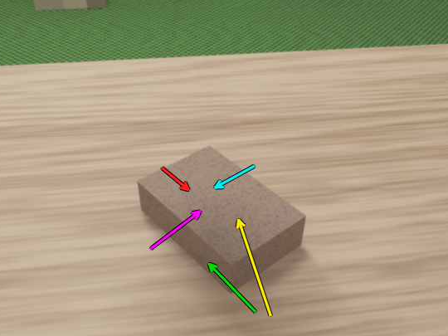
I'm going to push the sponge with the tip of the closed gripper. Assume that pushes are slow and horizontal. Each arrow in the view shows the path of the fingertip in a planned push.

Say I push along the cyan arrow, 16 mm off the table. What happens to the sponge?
It slides, and turns counterclockwise by about 25° (seen from above).
